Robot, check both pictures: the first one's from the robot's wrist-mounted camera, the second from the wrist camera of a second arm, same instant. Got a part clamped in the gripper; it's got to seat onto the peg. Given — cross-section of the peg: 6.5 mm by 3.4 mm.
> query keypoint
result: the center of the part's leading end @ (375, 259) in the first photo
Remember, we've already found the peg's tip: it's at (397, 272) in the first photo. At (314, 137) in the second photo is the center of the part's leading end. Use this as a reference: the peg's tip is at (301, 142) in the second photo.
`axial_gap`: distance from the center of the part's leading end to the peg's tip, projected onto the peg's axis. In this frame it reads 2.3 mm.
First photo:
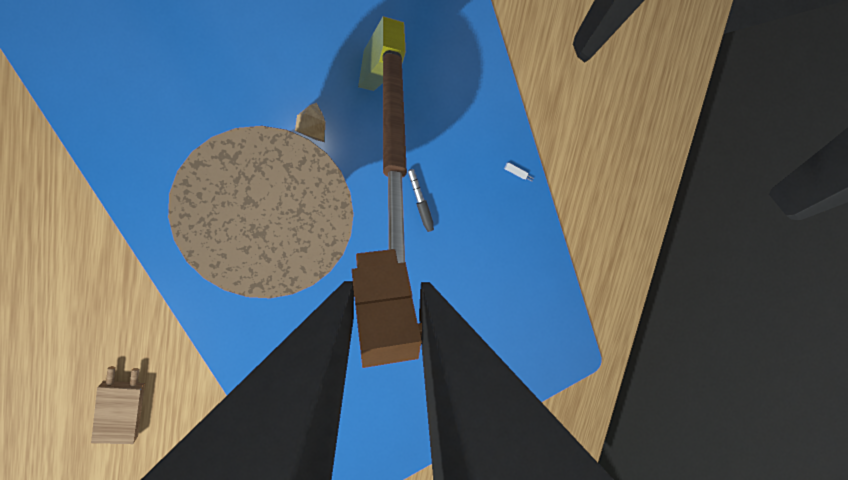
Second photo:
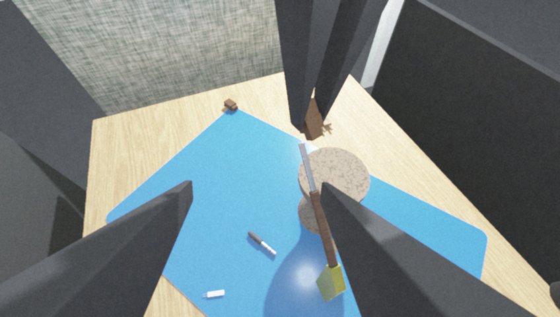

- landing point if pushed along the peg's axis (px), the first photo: (375, 254)
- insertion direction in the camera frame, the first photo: [-0.06, -0.82, 0.57]
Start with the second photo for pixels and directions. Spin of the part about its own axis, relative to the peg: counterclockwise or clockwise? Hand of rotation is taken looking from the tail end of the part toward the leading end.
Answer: counterclockwise
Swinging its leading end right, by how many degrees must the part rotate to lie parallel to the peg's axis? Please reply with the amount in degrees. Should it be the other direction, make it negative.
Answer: -5
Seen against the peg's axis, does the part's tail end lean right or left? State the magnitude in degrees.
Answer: left, 5°
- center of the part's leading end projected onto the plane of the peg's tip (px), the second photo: (315, 140)
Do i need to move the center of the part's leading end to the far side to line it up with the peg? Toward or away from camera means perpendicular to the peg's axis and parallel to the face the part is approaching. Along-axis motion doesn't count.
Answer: yes
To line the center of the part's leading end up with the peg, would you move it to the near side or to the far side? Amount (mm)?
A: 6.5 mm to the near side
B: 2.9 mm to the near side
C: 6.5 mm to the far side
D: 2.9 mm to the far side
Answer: C
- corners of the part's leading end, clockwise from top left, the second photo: (306, 140), (316, 134), (323, 134), (312, 141)
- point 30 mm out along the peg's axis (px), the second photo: (293, 112)
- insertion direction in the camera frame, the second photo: [0.27, 0.94, 0.22]
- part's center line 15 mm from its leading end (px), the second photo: (309, 122)
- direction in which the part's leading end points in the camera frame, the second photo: [0.36, 0.88, 0.31]
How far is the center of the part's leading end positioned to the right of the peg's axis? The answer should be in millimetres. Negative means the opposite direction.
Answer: 13.7
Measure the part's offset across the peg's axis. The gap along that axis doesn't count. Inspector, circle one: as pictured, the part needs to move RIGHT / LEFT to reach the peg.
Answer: Left
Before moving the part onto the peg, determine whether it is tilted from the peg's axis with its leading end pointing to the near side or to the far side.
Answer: far side
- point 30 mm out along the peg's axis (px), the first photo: (399, 349)
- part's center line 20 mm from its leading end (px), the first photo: (383, 310)
